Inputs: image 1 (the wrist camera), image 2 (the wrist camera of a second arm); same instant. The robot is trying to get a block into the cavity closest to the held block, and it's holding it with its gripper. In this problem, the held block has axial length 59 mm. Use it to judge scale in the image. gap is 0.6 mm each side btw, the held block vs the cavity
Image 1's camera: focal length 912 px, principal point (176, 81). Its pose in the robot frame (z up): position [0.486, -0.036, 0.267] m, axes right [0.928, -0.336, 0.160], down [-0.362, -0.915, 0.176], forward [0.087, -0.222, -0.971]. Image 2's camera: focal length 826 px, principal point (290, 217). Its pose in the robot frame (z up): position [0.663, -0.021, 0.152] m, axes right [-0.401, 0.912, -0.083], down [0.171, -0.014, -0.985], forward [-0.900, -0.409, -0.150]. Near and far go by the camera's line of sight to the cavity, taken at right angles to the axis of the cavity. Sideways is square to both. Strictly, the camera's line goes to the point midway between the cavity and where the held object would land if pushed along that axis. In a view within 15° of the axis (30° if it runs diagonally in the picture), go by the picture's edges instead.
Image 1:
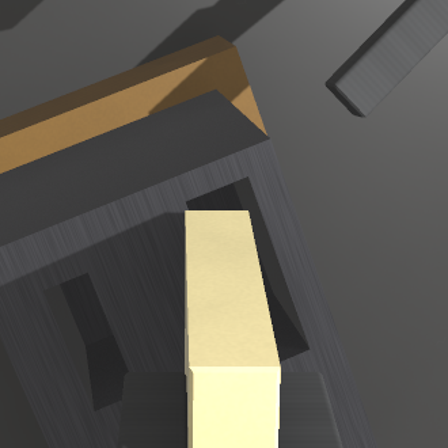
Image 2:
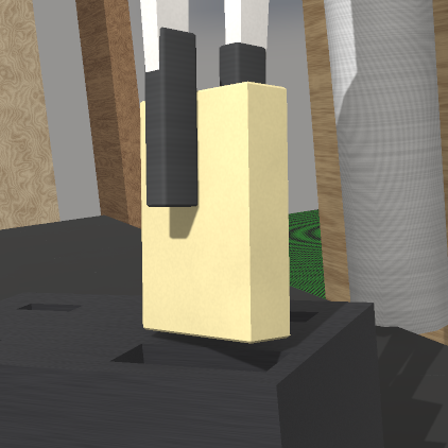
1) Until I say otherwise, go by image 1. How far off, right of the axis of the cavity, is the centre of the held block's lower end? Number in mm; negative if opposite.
-8.5
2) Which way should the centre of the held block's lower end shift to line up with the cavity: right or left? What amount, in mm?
8.5 mm right
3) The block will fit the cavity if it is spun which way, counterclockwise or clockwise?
counterclockwise
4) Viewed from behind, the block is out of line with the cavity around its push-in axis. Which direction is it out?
Clockwise
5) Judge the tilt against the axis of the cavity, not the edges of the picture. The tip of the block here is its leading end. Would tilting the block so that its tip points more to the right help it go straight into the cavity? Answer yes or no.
no
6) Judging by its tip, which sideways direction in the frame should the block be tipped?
Left
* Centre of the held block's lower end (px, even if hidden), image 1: (215, 301)
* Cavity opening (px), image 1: (249, 277)
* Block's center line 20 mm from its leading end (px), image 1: (220, 353)
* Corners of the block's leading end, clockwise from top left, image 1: (187, 212), (245, 212), (242, 387), (187, 387)
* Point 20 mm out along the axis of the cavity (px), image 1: (274, 318)
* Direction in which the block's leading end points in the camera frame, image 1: [0.00, -0.24, 0.97]
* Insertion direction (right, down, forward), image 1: [-0.16, -0.18, 0.97]
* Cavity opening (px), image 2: (199, 356)
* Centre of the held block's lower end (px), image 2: (213, 333)
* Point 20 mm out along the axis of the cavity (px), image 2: (190, 274)
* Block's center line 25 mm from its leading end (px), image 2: (211, 231)
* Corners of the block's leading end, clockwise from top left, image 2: (146, 329), (181, 325), (286, 337), (251, 343)
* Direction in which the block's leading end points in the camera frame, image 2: [0.01, 1.00, -0.01]
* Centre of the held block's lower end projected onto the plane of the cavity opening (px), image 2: (214, 345)
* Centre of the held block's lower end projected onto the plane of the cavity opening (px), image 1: (212, 295)
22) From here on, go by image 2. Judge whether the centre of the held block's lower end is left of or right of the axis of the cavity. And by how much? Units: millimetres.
3.9 mm right
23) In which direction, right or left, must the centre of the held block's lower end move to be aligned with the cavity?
Left
